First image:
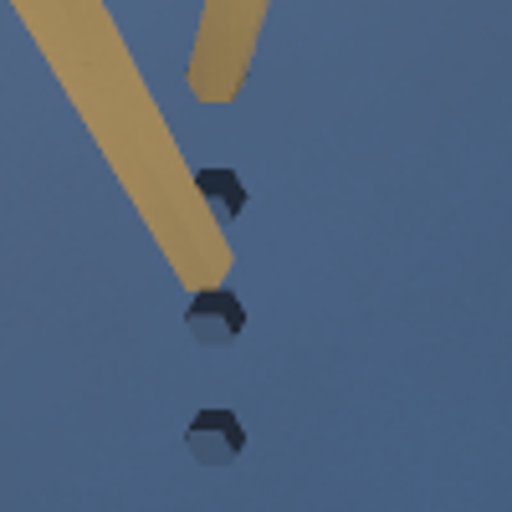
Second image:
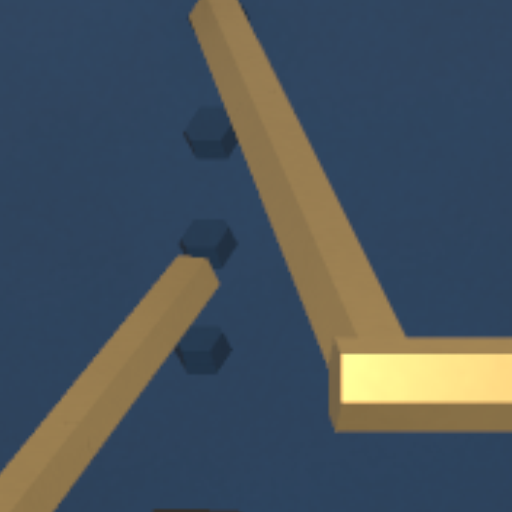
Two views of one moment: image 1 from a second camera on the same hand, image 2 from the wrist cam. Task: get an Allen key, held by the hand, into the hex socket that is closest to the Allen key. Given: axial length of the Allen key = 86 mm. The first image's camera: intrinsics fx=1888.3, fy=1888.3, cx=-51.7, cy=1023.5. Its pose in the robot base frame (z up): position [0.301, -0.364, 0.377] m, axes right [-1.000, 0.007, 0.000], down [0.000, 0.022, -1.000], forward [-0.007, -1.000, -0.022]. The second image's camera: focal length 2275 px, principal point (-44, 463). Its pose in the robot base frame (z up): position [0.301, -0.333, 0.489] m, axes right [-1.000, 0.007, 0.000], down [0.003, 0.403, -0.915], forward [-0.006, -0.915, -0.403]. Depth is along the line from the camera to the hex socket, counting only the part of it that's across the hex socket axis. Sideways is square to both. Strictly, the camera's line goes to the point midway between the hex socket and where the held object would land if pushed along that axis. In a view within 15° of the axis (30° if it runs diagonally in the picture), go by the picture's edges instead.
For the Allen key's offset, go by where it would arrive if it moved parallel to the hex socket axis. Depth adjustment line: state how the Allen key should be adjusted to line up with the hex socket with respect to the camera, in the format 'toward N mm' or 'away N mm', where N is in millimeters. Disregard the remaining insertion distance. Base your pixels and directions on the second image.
away 1 mm
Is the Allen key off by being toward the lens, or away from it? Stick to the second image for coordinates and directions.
Toward the lens, 1 mm.
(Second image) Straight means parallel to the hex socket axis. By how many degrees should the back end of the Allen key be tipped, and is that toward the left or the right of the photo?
18.1°, toward the right.
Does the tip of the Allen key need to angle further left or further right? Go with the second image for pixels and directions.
Further left
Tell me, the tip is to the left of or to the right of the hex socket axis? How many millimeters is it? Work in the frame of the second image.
left, 2 mm
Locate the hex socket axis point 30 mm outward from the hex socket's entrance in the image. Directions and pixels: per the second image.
(248, 376)
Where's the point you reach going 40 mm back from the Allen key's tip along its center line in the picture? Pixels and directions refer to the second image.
(42, 473)
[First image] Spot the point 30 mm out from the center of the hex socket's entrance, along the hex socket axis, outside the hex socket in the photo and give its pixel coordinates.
(281, 149)
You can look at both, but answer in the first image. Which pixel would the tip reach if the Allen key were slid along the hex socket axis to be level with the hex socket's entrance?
(186, 312)
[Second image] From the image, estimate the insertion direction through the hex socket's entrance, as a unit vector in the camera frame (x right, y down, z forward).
[0.00, -0.40, 0.92]
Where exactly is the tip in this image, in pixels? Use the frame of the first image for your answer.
(203, 263)
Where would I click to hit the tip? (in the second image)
(192, 280)
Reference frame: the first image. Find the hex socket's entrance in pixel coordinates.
(215, 317)
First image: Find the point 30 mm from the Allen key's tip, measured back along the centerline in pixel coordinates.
(99, 77)
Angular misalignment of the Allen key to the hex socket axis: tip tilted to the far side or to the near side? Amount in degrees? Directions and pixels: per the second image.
far side, 6.1 degrees
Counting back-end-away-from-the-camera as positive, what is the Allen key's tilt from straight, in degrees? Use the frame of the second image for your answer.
-6.1 degrees
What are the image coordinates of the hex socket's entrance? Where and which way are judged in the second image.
(208, 243)
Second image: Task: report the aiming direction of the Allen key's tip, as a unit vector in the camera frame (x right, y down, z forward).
[0.33, -0.38, 0.86]
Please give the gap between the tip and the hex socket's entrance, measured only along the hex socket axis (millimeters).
10 mm
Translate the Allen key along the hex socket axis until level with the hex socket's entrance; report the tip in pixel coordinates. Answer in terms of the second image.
(181, 239)
